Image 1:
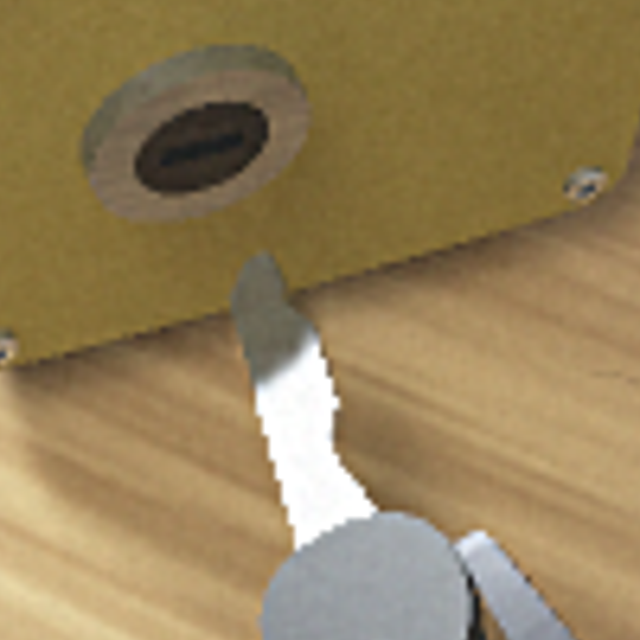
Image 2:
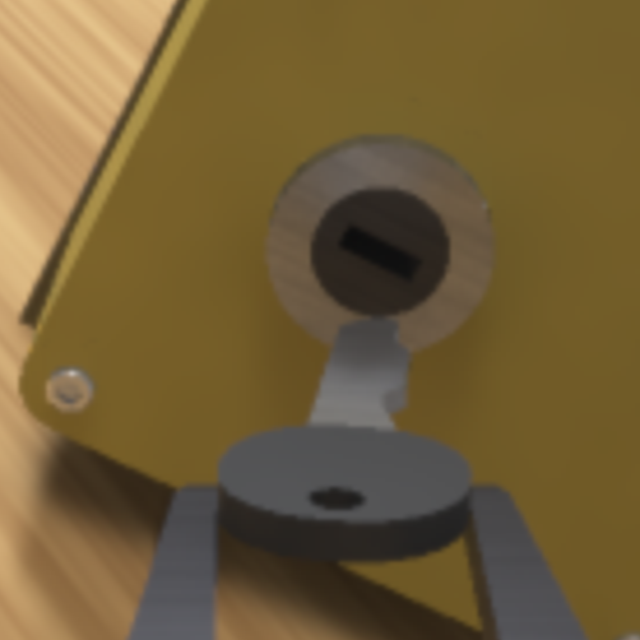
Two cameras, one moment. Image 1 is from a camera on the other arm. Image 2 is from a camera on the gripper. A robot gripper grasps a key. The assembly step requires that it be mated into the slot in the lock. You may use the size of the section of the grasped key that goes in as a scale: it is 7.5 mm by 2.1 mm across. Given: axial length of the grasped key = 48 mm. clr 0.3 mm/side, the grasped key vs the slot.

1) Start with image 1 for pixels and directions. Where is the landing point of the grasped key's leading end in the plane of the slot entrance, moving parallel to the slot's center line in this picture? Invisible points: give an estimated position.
x=215, y=158
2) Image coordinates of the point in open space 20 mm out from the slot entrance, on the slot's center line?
x=277, y=315
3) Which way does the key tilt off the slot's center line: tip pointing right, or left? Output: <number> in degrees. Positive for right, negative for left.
6
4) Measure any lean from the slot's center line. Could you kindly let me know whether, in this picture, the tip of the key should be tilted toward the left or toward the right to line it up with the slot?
The tip should be tilted toward the left.
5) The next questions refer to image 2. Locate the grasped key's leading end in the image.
x=384, y=328
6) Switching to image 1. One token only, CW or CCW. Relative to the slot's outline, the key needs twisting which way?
CW
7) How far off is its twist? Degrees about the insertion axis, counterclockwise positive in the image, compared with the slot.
+26
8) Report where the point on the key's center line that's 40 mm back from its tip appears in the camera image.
x=373, y=631
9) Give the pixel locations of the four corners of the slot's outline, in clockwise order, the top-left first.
x=161, y=150, x=243, y=129, x=241, y=146, x=161, y=167
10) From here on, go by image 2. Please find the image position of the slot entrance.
x=380, y=252
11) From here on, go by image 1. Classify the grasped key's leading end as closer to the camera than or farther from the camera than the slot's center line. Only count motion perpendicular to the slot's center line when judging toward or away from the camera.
farther
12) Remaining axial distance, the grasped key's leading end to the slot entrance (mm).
13 mm
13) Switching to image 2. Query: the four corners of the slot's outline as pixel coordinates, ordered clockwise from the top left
x=349, y=223, x=423, y=259, x=410, y=282, x=336, y=245
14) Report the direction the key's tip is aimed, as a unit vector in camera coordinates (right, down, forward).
[0.15, -0.31, 0.94]
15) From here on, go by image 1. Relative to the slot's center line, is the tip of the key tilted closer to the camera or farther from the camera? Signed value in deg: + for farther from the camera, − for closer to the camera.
5
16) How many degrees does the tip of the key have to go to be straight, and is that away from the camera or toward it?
5°, toward the camera
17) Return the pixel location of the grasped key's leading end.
x=261, y=261
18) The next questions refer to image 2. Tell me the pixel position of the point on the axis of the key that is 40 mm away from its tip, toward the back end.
x=342, y=495
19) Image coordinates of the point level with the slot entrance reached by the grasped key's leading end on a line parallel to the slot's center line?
x=382, y=277
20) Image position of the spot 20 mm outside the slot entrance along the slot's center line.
x=383, y=335
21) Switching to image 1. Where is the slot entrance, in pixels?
x=202, y=148
